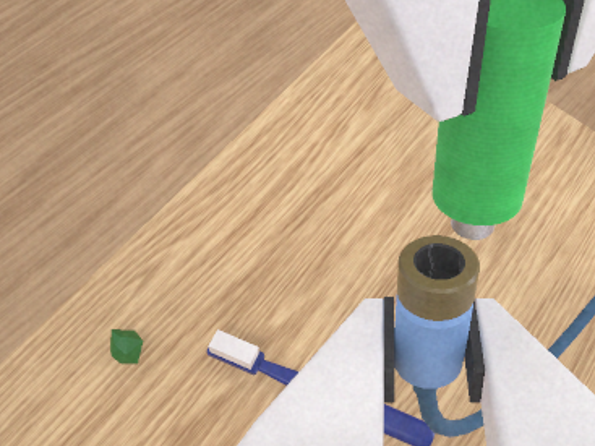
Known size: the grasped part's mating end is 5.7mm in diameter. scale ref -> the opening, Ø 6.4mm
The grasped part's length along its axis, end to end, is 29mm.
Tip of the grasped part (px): (472, 225)
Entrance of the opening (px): (439, 261)
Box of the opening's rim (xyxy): [416, 245, 462, 278]
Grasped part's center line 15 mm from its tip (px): (488, 126)
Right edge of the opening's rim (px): (462, 264)
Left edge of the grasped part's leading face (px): (450, 222)
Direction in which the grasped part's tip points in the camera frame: [-0.03, 0.69, 0.72]
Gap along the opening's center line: 6.7 mm
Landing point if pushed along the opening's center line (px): (466, 262)
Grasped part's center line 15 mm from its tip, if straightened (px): (488, 126)
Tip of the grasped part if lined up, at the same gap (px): (443, 224)
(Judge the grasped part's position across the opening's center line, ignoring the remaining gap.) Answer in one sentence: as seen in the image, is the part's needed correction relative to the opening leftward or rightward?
Its needed correction is leftward.
